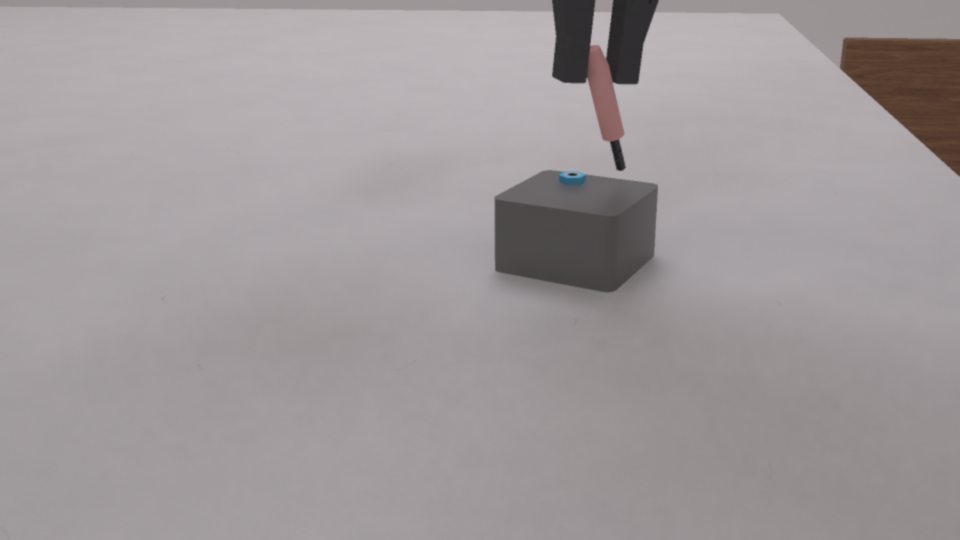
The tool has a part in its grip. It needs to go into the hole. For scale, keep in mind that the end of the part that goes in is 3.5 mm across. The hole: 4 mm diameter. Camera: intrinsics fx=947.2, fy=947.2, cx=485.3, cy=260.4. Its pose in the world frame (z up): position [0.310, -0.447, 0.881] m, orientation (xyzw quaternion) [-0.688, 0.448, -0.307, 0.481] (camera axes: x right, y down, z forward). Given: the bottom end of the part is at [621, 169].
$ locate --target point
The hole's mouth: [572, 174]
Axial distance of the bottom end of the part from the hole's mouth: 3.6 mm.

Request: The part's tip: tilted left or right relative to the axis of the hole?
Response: right
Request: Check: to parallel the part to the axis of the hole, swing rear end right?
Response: yes
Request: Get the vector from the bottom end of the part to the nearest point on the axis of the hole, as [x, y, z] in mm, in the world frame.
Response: [-1.0, 18.1, 0.0]
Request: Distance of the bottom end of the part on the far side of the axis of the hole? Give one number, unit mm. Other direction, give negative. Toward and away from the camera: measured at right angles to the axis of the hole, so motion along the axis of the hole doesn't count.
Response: -4.5
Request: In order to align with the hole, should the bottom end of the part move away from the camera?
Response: yes
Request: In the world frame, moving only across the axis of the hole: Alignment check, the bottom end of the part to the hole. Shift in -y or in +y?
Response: +y
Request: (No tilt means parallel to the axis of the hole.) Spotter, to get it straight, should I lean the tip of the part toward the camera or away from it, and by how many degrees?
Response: Toward the camera, 15°
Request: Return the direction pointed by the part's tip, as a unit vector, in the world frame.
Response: [0.31, -0.16, -0.94]
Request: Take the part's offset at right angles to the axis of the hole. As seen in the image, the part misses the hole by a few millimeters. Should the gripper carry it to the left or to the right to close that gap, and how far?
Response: To the left, 17.6 mm
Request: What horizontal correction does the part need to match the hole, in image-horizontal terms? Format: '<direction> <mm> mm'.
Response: left 17.6 mm
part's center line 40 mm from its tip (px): [597, 68]
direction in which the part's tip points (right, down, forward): [0.28, 0.80, 0.53]
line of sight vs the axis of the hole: 75°
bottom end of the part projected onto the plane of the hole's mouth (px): [620, 179]
